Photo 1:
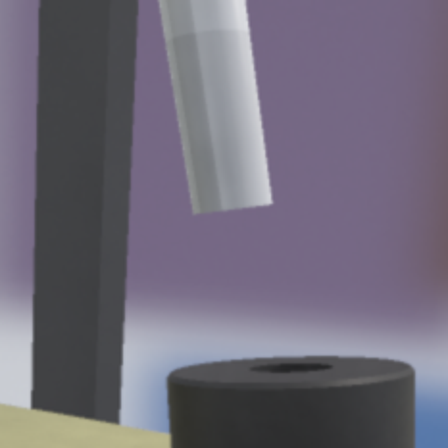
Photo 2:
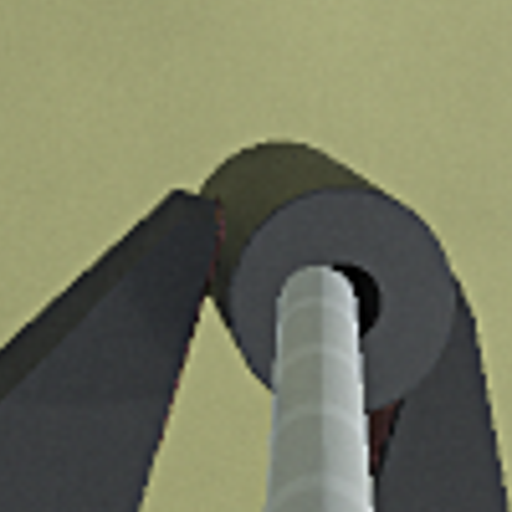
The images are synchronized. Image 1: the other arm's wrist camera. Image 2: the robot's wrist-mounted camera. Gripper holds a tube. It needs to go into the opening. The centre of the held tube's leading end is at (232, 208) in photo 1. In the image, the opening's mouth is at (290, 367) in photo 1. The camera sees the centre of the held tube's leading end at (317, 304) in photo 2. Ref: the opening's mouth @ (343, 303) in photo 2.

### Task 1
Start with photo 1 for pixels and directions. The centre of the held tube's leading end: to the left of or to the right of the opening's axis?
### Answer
left
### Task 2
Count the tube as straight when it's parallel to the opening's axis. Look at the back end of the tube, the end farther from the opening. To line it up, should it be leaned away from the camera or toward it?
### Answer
Away
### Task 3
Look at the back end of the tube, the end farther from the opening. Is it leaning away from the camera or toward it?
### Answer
Toward it
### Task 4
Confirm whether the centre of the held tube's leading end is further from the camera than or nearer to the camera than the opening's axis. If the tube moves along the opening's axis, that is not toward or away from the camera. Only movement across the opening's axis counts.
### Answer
further
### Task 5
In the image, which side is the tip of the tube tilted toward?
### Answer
Right
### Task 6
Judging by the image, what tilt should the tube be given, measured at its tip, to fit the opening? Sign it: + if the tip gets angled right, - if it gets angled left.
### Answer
-6°
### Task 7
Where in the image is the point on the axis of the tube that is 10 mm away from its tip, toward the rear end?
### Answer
(213, 76)
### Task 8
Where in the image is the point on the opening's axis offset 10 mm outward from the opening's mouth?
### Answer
(287, 246)
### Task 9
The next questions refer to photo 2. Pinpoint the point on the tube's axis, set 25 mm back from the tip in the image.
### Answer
(317, 372)
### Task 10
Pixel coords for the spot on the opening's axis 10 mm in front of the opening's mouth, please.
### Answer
(358, 320)
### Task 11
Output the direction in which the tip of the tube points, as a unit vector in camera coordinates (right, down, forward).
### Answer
[-0.04, -0.37, 0.93]
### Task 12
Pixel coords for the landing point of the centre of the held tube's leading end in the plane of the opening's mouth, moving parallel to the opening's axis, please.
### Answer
(299, 283)
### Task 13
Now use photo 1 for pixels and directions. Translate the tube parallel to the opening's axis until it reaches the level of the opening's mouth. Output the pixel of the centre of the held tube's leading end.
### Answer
(240, 368)
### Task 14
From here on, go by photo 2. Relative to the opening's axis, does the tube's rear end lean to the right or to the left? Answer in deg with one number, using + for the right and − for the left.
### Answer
-7
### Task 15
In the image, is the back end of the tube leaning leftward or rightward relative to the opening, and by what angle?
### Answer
Leftward, 7°
